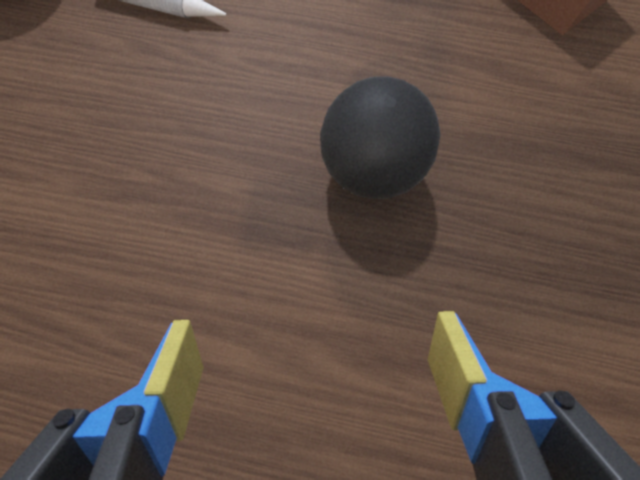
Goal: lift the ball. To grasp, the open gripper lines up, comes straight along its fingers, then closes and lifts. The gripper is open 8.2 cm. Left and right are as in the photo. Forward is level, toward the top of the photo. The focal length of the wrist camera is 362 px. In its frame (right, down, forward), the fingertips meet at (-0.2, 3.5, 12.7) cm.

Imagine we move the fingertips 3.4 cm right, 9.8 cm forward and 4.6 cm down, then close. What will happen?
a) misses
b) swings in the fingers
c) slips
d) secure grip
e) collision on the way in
d

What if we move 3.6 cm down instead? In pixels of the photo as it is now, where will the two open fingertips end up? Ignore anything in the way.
(222, 345) and (407, 339)

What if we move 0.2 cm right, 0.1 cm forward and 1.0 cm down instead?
(212, 341) and (429, 333)

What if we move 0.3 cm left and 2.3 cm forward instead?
(196, 278) and (418, 272)
